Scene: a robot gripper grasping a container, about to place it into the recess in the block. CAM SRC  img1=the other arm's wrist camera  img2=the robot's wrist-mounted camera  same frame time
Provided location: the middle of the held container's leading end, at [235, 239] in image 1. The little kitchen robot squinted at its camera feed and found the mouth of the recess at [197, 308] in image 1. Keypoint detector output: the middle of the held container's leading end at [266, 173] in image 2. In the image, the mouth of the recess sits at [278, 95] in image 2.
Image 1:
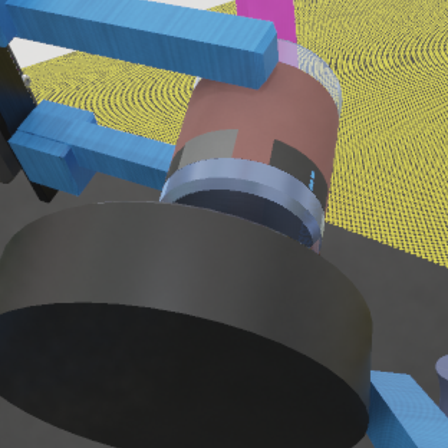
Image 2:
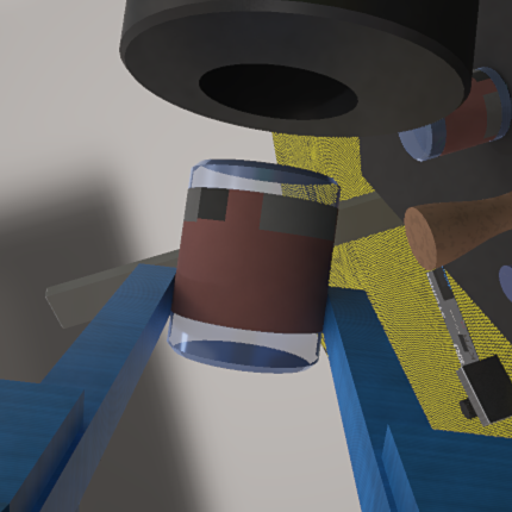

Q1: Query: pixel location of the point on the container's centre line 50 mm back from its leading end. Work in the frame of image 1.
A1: [266, 103]
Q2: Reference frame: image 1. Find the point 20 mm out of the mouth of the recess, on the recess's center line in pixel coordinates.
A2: [209, 243]
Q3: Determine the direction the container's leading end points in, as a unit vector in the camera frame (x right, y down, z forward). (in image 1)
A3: [-0.21, 0.85, -0.47]
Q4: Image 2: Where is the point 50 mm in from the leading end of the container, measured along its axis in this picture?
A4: [243, 342]
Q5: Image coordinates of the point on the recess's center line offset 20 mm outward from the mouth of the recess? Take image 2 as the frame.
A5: [269, 164]
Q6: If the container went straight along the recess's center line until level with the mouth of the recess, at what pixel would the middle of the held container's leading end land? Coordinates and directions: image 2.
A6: [275, 102]
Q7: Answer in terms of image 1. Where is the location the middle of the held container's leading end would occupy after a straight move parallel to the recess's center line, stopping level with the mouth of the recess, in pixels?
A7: [223, 309]
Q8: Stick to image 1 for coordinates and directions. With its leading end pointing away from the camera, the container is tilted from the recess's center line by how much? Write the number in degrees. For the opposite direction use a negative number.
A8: 1
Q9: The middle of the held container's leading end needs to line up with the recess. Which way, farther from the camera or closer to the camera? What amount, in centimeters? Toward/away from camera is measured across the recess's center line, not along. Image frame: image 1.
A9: farther, 0.2 cm
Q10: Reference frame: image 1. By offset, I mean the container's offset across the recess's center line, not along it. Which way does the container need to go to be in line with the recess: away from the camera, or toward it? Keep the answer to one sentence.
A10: It needs to go away from the camera.
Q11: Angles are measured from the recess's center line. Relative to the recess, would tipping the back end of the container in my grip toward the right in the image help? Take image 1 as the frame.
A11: No
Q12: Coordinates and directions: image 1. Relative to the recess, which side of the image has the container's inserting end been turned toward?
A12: Left
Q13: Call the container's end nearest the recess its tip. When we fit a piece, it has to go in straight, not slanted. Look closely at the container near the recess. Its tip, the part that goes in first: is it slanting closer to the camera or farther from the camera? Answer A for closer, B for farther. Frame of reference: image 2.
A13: A
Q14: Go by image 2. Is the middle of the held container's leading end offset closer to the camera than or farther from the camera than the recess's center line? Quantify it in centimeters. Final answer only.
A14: farther, 0.7 cm
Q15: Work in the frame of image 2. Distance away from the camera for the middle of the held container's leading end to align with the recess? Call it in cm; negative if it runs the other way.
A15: -0.7
